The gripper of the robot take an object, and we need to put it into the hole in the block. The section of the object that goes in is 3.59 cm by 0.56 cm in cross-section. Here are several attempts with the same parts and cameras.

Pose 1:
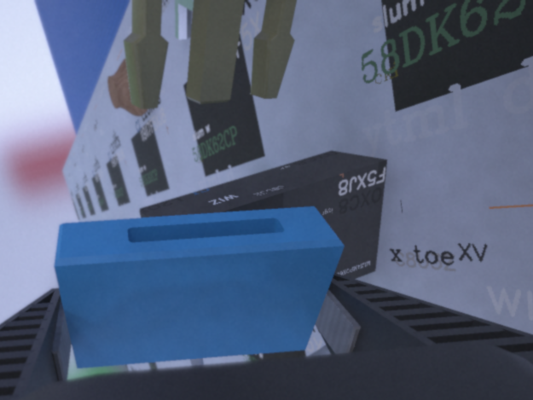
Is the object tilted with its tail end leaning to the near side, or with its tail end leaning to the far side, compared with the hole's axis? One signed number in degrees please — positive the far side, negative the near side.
+6
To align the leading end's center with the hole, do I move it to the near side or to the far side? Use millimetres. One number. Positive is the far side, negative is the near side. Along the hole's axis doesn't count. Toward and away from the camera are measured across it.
-8
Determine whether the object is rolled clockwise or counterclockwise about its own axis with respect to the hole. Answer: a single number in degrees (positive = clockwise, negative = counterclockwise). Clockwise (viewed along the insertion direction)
-20
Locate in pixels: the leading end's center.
x=207, y=100

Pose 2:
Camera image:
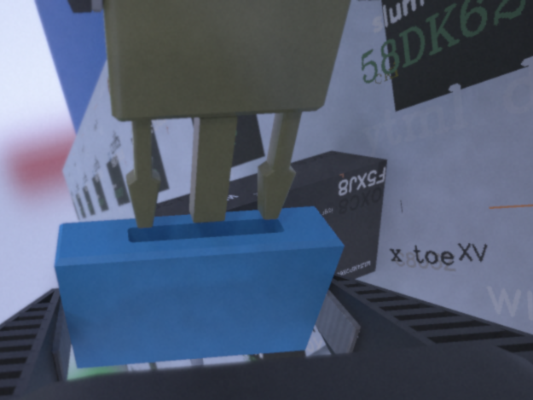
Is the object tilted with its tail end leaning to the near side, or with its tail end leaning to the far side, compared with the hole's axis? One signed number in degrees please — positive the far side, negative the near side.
0
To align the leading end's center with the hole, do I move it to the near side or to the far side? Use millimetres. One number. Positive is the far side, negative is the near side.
0
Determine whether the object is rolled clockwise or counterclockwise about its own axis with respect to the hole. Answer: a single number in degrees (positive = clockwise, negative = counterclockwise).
0
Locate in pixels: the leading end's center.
x=206, y=216

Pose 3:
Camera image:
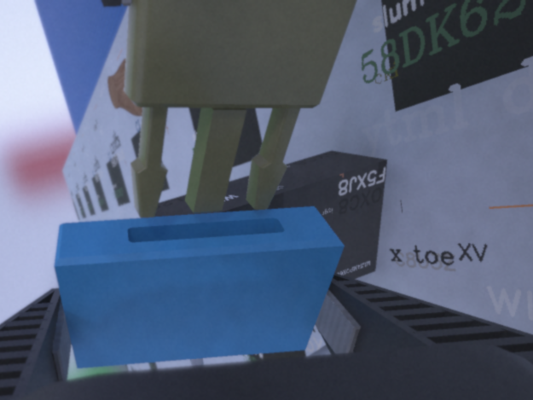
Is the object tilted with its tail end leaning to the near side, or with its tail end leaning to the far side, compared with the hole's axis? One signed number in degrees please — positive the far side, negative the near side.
+1
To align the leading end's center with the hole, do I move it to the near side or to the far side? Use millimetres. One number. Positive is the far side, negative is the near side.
-3
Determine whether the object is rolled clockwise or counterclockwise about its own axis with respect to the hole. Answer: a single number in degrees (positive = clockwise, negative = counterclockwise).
-11
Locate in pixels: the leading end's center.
x=202, y=207

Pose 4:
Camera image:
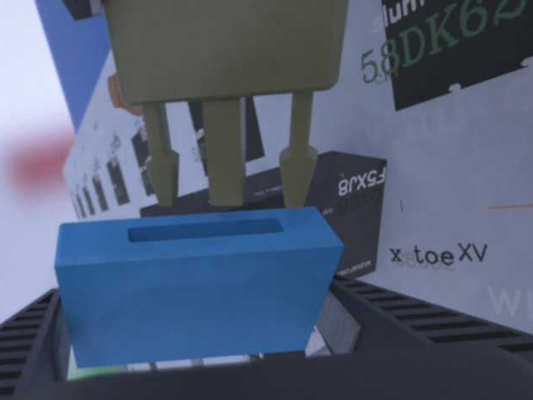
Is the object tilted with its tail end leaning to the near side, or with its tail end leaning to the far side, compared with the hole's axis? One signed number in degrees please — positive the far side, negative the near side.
-2
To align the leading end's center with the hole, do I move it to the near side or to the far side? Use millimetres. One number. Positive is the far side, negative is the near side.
-3
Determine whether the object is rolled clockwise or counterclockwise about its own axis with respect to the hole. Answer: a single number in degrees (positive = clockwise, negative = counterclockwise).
+23
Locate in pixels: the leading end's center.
x=228, y=200

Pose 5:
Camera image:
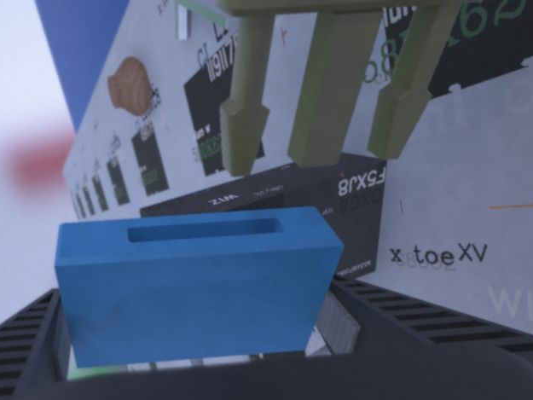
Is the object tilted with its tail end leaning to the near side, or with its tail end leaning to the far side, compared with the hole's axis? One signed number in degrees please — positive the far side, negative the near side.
0
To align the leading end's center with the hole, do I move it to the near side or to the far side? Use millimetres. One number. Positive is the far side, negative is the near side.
+5
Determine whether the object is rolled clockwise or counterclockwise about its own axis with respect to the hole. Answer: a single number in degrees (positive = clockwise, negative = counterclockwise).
-6
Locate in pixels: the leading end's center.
x=311, y=161

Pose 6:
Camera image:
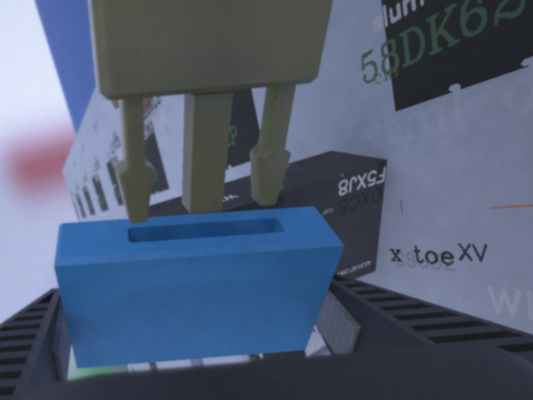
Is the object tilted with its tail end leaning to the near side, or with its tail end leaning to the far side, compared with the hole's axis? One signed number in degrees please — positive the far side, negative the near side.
+5
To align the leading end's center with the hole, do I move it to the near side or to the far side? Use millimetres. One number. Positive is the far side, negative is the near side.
+4
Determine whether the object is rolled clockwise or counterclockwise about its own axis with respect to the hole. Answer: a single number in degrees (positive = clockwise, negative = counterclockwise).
-9
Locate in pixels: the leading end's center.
x=201, y=208

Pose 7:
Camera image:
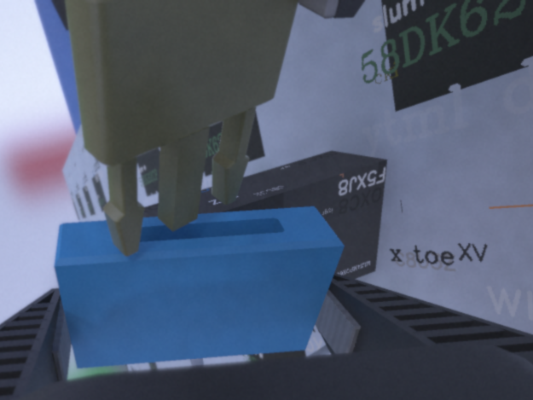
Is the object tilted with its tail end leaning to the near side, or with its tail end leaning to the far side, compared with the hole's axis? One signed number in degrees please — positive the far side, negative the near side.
-10
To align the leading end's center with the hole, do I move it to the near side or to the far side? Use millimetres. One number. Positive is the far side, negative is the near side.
+1
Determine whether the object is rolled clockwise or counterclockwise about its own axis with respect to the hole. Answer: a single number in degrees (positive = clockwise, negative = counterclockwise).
-31
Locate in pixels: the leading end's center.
x=177, y=220
